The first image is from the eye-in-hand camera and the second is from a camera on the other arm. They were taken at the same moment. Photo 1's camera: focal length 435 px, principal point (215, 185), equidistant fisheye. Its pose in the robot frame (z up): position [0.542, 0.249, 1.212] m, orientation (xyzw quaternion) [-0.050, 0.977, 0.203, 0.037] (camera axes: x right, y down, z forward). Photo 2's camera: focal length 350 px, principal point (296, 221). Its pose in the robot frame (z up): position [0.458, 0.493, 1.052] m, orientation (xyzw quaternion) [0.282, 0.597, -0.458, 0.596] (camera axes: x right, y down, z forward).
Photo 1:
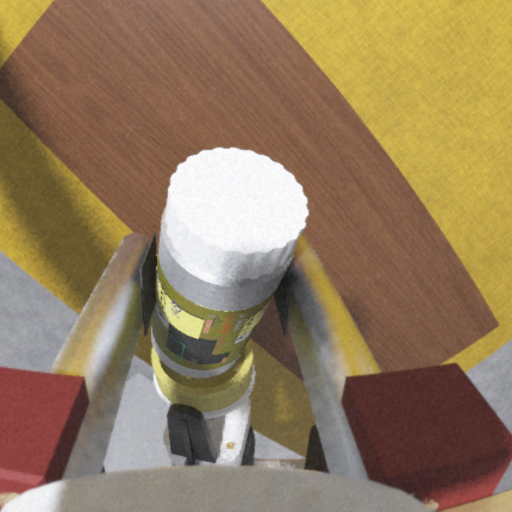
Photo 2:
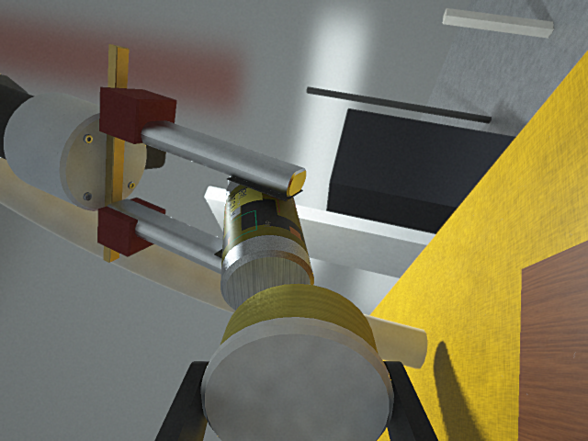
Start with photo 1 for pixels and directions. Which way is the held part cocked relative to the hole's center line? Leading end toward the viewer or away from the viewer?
away
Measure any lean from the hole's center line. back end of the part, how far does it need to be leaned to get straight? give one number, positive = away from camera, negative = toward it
+14.3°
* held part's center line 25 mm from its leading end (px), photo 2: (264, 251)
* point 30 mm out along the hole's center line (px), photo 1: (198, 312)
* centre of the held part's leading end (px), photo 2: (268, 289)
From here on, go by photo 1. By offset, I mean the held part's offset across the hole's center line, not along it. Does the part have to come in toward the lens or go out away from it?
out
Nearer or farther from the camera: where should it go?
farther
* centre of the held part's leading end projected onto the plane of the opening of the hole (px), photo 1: (201, 374)
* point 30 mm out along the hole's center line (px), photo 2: (300, 298)
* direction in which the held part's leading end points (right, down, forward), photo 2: [0.14, 0.57, -0.81]
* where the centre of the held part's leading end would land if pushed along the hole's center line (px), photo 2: (258, 339)
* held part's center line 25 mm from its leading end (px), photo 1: (205, 309)
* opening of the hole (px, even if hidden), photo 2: (298, 348)
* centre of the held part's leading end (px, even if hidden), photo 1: (197, 336)
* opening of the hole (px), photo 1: (202, 351)
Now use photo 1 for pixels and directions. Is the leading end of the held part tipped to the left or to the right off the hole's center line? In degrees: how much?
left, 9.7 degrees
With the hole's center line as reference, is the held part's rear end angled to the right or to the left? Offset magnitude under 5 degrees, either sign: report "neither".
right
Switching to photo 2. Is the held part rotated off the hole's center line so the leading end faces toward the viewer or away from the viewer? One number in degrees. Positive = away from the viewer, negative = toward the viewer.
+13.0
